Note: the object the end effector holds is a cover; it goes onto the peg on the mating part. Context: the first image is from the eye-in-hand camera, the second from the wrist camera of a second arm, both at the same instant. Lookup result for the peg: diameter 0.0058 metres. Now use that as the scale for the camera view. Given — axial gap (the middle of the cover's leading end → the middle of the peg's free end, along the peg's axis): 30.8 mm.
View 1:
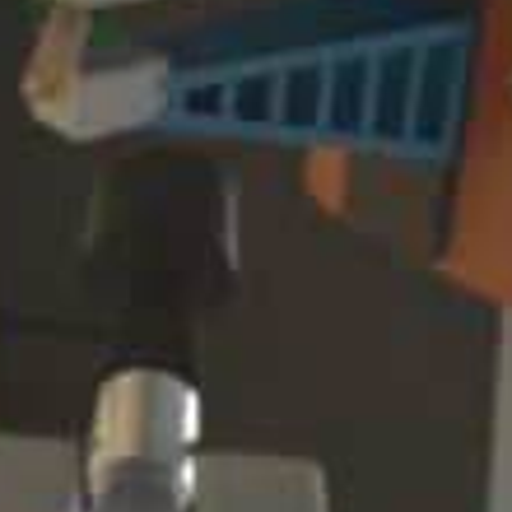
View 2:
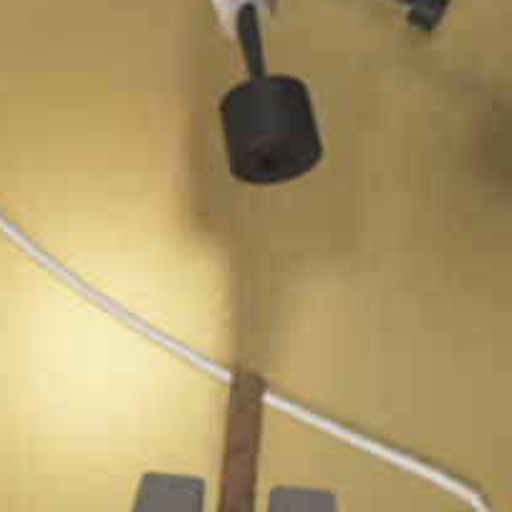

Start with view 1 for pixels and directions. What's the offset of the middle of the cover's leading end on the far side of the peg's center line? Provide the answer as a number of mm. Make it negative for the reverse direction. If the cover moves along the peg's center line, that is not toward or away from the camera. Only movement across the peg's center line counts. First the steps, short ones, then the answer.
View 1: leading end at (164, 199), peg at (45, 90)
View 2: leading end at (276, 162), peg at (248, 374)
Let g be the gap along the axis, d the offset away from view 1's camera, and s the offset to the right in view 1
s ≈ 16.4 mm
In view 1 it looks 6.9 mm out along the axis: 0.39 g + 0.91 d - 0.1 s = 6.9
In view 2 it looks 34.3 mm out along the axis: 0.96 g - 0.04 d + 0.28 s = 34.3
Solving: g = 30.8 mm, d = -3.8 mm
Final answer: -3.8
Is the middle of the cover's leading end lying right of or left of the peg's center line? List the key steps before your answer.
Leading end at (164, 199), peg at (45, 90)
Gap along the axis ≈ 30.8 mm
Pushed straight on, it lands at (177, 92)
Its miss has a component of 129.2 px right
Scale that way ≈ 7.87 px/mm
Offset = 129.2 / 7.87 = 16.4 mm
Final answer: Right
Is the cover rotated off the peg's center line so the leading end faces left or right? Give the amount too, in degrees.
Left, 3 deg
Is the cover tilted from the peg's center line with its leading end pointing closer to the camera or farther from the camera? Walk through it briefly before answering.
Leading end at (164, 199)
30 mm back along its center line: (146, 416)
If it were straight, that would be at (145, 346)
The difference has a component of 73.7 px farther from the camera
At about 9.52 px/mm, that's 73.7 / 9.52 = 7.7 mm
Its rear end leans asin(7.7 / 30) = 15° that way, so its leading end points closer to the camera
Final answer: Closer
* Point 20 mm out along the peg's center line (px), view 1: (23, 154)
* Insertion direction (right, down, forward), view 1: [0.10, -0.34, 0.93]
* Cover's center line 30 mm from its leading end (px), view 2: (244, 16)
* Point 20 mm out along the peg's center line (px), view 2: (258, 264)
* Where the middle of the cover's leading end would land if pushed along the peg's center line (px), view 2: (260, 342)
